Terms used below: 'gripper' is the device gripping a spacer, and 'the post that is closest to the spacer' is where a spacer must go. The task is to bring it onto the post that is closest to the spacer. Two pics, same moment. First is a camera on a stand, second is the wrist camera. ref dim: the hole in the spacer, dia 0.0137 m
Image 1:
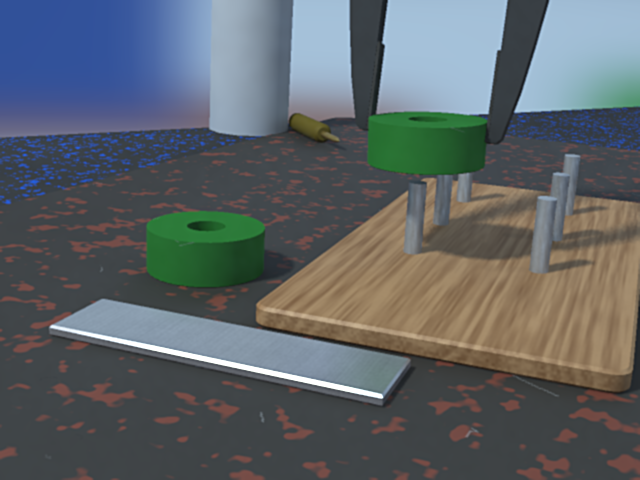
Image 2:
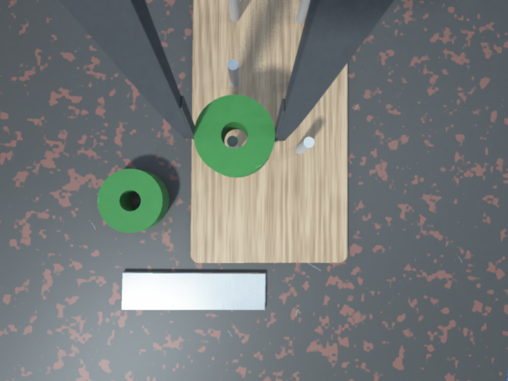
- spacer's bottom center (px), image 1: [425, 163]
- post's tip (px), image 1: [418, 182]
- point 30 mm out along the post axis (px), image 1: [424, 99]
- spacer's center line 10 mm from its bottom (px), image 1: [426, 135]
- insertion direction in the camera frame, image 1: [-0.05, 0.96, 0.28]
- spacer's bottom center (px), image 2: [236, 141]
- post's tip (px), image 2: [232, 141]
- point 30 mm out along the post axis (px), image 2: [229, 129]
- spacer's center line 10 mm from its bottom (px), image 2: [235, 137]
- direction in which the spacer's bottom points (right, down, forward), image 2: [0.00, 0.01, 1.00]
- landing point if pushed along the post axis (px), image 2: [236, 143]
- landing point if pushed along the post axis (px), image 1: [424, 183]

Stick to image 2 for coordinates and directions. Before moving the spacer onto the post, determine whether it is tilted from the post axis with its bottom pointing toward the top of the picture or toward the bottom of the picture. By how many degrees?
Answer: 0°

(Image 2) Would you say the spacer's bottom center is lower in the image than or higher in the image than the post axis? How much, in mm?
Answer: 1.4 mm lower

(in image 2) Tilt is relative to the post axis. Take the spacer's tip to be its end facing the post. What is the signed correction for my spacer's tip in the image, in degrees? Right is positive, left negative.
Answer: -2°

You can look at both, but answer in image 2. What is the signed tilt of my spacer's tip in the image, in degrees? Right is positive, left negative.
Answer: 2°

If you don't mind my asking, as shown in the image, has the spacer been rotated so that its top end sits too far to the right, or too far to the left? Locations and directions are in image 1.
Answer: Its top end sits 2° too far to the left.

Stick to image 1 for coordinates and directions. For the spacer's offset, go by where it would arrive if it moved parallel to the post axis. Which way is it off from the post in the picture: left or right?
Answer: Right

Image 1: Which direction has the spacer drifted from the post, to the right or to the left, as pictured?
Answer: It has drifted to the right.

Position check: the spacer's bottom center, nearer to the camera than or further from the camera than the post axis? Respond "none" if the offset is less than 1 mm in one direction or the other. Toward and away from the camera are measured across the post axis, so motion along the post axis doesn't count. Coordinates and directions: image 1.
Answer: nearer
